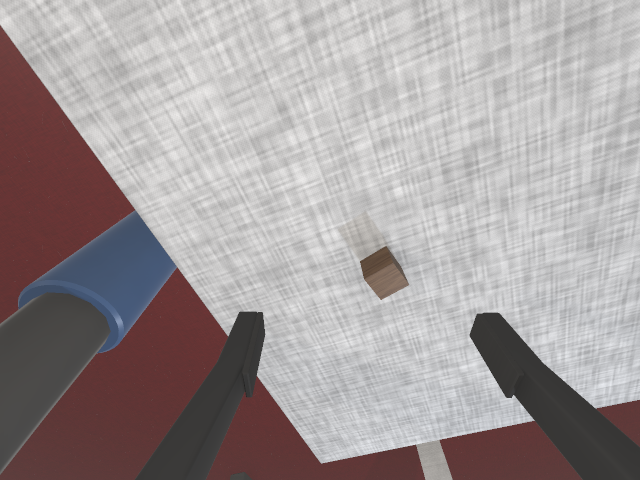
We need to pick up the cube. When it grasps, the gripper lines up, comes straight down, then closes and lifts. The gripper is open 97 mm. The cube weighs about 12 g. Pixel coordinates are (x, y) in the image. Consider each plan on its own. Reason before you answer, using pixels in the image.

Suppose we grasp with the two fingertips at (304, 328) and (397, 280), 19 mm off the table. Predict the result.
Way in: a finger hits the cube at (404, 287).
Answer: A finger hits the cube on the way in.

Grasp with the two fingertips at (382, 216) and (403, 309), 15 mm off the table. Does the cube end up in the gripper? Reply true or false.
Way in: clear.
The fingers overlap it by 12 mm from their tips.
Width at the pads: 29 mm
Once gripped, the pads press on it about 10° from head-on.
Weight: about 12 g
Center of mass: (383, 272), 10 mm horizontally from the middle of where it's gripped
The pads can hold that.
Answer: true

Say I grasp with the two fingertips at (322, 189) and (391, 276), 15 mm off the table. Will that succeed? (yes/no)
Way in: a finger hits the cube at (388, 289).
Answer: no

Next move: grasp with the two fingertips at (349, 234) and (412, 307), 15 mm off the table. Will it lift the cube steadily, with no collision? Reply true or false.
Way in: clear.
The fingers overlap it by 12 mm from their tips.
Width at the pads: 27 mm
Once gripped, the pads press on it head-on.
Weight: about 12 g
Center of mass: (383, 272), 1 mm horizontally from the middle of where it's gripped
The pads can hold that.
Answer: true

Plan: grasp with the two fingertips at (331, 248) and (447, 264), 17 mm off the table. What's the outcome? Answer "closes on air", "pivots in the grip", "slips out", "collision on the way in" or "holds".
Way in: clear.
The fingers overlap it by 10 mm from their tips.
They meet a corner or a slope.
That's too steep for friction to hold.
Answer: slips out

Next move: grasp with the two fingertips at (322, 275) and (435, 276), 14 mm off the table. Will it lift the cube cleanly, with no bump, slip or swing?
Way in: clear.
The fingers overlap it by 13 mm from their tips.
Width at the pads: 37 mm
Once gripped, the pads press on it head-on.
Weight: about 12 g
Center of mass: (383, 272), 3 mm horizontally from the middle of where it's gripped
The pads can hold that.
Answer: Yes

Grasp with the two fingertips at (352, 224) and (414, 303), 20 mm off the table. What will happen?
Way in: clear.
The fingers overlap it by 7 mm from their tips.
Width at the pads: 27 mm
Once gripped, the pads press on it head-on.
Weight: about 12 g
Center of mass: (383, 272), 6 mm horizontally from the middle of where it's gripped
The pads can hold that.
Answer: It's held firmly, and lifts cleanly.

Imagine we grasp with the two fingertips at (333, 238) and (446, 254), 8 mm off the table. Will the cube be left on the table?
Way in: clear.
The fingers overlap it by 19 mm from their tips.
They meet a corner or a slope.
That's too steep for friction to hold.
Answer: Yes.
